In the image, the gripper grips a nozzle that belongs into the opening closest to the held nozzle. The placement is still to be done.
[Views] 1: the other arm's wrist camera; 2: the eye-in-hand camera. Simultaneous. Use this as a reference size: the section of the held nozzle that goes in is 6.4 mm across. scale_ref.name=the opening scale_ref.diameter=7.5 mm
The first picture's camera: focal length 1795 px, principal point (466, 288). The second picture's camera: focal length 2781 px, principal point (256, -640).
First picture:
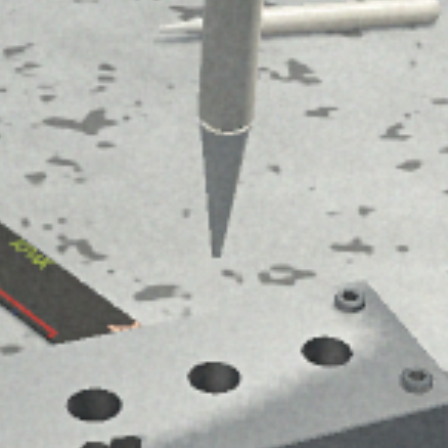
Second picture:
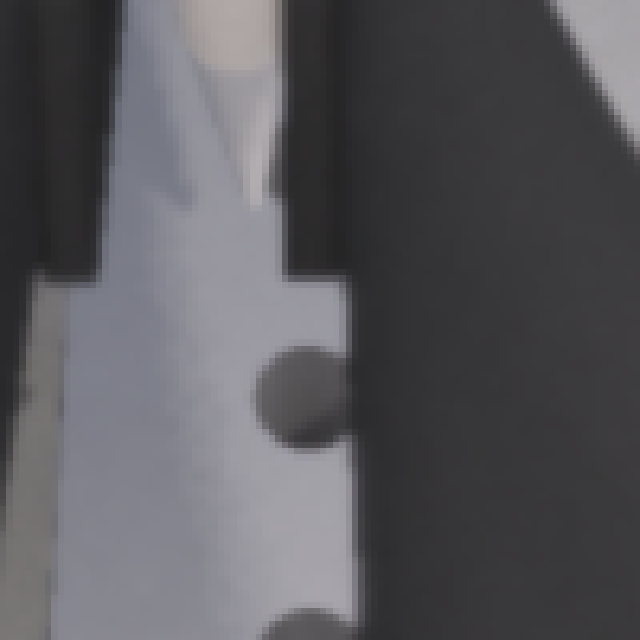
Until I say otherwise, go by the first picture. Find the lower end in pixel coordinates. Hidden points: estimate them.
(216, 255)

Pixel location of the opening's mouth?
(214, 377)

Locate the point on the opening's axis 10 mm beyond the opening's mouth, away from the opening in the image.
(217, 319)

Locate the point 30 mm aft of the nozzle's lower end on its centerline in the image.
(230, 54)

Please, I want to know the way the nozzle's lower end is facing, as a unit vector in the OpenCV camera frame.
[-0.14, 0.81, 0.57]

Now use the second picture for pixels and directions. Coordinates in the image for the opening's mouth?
(308, 398)

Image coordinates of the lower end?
(253, 198)

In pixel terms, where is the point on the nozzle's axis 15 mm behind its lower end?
(241, 72)

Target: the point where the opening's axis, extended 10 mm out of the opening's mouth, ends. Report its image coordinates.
(307, 330)

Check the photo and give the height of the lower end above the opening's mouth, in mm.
23 mm

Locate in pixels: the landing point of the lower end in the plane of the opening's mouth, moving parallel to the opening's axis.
(259, 365)

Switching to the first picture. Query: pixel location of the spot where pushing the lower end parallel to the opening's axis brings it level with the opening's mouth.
(208, 394)

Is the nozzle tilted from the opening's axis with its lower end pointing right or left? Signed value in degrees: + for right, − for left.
-1

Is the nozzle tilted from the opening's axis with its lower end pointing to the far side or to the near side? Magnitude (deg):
far side, 2 deg

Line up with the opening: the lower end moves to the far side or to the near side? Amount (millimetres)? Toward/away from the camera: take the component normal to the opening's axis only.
far side, 4 mm

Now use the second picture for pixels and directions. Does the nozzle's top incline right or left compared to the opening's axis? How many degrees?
left, 2 deg
